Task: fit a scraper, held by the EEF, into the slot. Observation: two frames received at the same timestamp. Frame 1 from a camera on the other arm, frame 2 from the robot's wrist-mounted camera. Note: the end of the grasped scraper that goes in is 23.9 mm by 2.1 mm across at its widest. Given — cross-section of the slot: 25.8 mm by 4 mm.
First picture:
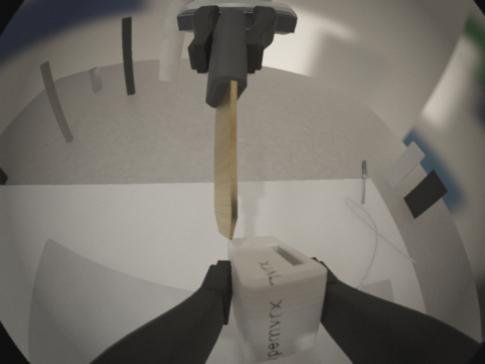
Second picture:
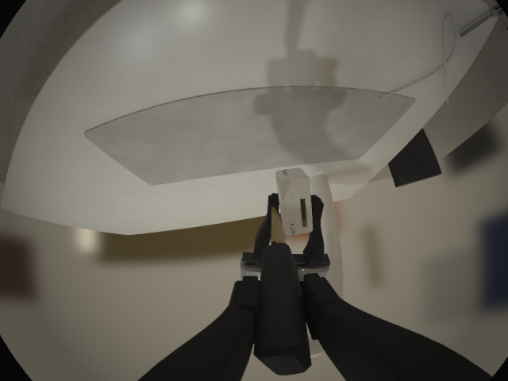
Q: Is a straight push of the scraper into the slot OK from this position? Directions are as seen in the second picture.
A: No. Twist the scraper 11° clockwise, as seen from its rear end. Move the scraper 20.5 mm to the right and 6.2 mm further from the camera. Then guide it straight in.

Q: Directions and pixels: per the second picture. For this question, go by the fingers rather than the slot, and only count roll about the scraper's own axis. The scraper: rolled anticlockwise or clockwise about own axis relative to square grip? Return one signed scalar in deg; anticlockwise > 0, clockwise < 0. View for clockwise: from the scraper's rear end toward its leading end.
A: +20

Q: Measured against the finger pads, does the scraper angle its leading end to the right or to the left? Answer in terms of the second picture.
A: Right

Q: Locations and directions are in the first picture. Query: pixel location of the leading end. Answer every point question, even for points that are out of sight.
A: [224, 236]

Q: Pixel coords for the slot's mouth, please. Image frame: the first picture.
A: [284, 252]

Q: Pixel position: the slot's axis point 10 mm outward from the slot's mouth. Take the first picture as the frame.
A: [284, 226]

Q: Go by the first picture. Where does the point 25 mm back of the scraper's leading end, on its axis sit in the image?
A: [223, 166]

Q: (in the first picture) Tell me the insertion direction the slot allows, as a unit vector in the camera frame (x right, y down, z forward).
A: [0.02, 0.99, -0.10]

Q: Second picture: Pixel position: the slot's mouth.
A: [303, 213]

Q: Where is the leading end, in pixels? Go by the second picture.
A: [277, 216]

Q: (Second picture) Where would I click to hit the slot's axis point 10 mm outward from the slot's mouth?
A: [305, 219]

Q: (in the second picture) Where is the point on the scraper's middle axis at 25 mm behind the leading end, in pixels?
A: [278, 232]

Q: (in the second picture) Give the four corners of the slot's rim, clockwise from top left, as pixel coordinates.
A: [300, 199], [305, 198], [307, 227], [302, 227]

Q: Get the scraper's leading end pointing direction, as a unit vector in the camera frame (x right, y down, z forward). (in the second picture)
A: [0.06, -0.26, 0.96]

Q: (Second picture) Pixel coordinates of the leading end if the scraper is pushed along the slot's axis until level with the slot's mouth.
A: [277, 213]

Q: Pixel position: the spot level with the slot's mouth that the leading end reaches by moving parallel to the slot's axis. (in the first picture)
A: [225, 254]

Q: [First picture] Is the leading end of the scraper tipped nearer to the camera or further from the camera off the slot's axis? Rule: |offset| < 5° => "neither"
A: neither
